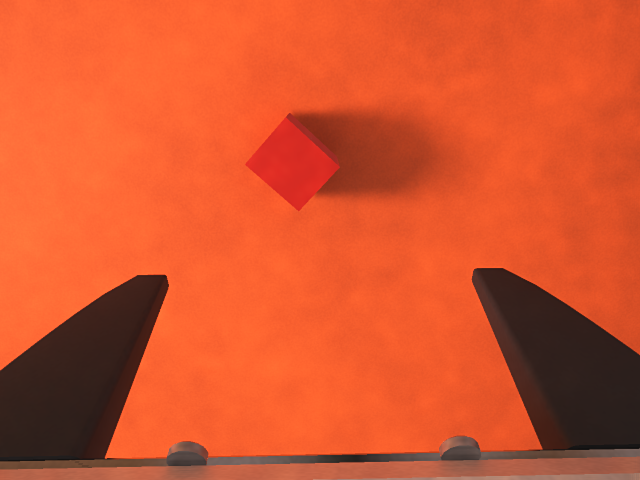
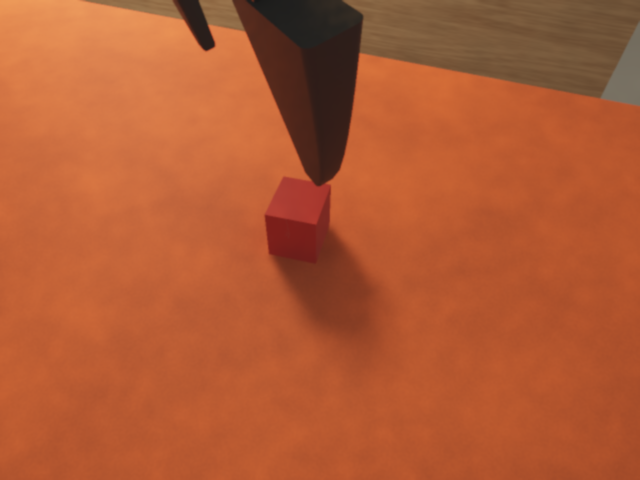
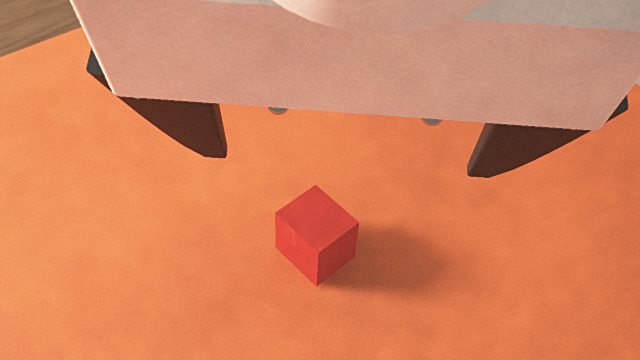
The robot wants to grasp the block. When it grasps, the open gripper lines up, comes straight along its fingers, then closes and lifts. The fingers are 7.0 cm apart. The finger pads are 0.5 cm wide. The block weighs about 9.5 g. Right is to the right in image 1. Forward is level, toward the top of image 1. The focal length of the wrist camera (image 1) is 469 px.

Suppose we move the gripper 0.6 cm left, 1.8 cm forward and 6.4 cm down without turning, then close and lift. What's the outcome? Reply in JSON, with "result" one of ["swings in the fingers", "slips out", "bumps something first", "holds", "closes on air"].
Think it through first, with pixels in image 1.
Open fingertips: (199, 157) and (402, 153)
Their height above the table: 1.1 cm
Way in: clear.
The fingers overlap it by 1.3 cm from their tips.
Width at the pads: 3.0 cm
Once gripped, the pads press on it head-on.
Weight: about 9.5 g
Center of mass: (293, 160)
The pads can hold that.
Answer: {"result": "holds"}

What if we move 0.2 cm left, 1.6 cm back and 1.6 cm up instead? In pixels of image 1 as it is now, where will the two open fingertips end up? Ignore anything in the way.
(143, 385) and (479, 378)

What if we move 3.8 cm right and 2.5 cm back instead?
(332, 372) and (615, 366)

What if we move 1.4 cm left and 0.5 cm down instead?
(114, 273) and (407, 267)
